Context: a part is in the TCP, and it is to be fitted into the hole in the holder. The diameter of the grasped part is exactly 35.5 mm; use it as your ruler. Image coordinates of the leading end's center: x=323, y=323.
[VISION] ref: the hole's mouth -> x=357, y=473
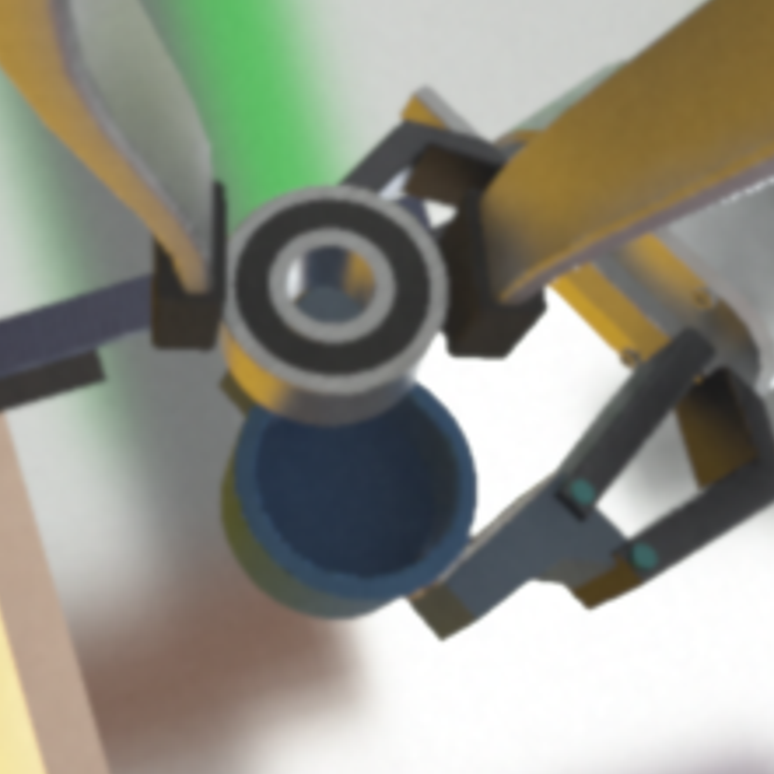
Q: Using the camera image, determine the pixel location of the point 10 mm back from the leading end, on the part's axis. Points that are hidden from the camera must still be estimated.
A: x=328, y=300
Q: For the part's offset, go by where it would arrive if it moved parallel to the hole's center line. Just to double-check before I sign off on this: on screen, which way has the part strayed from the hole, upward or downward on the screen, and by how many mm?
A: Upward, 21 mm
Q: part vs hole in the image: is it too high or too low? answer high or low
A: high
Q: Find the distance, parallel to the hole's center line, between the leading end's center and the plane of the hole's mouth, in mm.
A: 20 mm
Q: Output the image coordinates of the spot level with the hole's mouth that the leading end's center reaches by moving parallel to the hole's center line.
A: x=304, y=362
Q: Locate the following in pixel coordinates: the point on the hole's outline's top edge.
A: x=348, y=377
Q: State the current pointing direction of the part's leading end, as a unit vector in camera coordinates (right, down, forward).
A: [0.09, 0.41, 0.91]
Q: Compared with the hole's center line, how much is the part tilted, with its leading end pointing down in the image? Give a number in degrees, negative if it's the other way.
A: 0.4
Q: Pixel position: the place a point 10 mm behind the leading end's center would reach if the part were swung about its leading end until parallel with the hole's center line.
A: x=334, y=300
